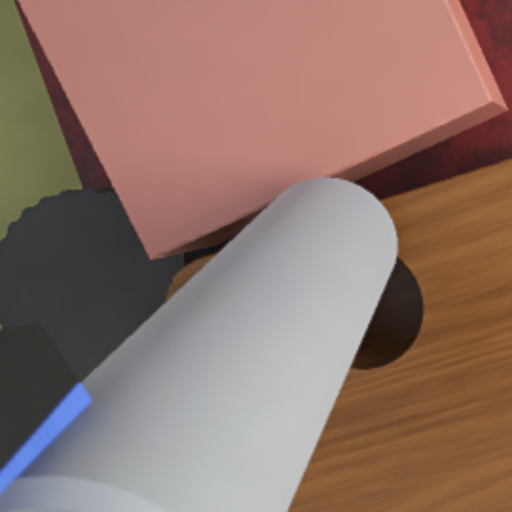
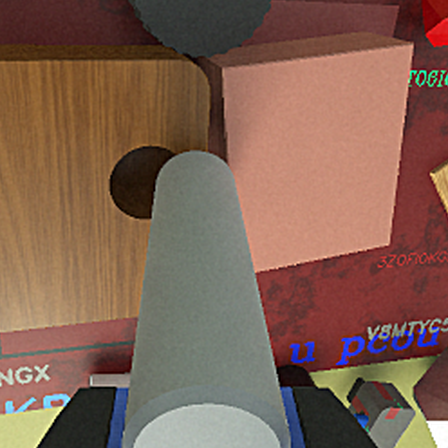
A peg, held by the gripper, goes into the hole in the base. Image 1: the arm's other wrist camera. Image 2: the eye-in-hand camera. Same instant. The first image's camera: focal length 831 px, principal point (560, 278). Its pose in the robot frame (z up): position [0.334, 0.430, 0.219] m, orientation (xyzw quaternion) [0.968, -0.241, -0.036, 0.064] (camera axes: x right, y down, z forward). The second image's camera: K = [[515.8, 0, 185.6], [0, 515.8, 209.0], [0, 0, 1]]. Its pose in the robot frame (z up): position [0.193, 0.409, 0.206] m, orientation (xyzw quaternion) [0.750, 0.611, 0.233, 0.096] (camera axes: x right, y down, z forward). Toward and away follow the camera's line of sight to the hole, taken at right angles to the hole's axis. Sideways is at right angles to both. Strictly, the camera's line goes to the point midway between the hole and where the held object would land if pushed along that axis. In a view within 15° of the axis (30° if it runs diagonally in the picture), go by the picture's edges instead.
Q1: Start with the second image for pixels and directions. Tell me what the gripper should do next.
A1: Swing the peg's rear end 12 degrees right and 6 degrees away from the camera, pivoting on its leading end. Move the peg 14.6 mm left and 8.0 mm toward the camera. Then push it straight in.
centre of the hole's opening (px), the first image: (360, 307)
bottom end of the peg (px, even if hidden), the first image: (332, 239)
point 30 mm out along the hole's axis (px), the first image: (317, 334)
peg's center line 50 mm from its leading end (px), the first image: (267, 332)
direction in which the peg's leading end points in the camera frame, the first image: [-0.04, -0.35, 0.93]
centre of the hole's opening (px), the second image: (149, 183)
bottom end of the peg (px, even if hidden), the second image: (195, 186)
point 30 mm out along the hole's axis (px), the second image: (165, 220)
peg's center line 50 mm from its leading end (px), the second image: (198, 257)
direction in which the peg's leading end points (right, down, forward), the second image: [0.00, -0.44, 0.90]
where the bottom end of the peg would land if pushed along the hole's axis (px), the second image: (193, 182)
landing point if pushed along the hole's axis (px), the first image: (337, 237)
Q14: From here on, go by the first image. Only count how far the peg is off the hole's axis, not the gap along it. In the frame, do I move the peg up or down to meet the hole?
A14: down
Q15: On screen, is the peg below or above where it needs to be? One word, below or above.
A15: above
